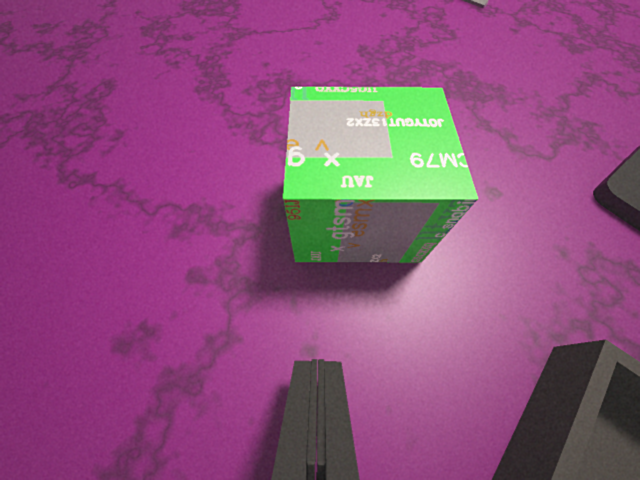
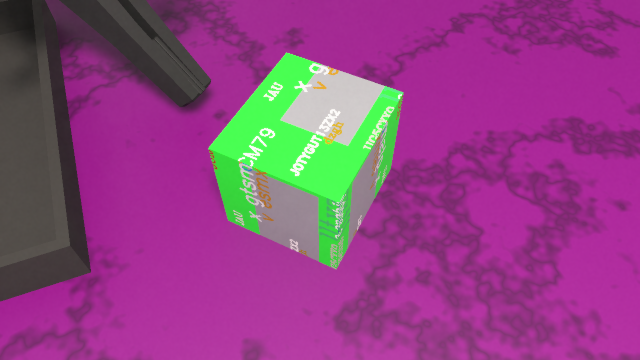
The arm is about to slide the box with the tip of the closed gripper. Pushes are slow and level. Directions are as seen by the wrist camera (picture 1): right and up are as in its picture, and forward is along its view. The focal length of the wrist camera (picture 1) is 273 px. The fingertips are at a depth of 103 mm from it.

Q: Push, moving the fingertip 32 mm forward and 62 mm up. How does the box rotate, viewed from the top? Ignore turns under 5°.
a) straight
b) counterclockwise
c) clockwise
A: c
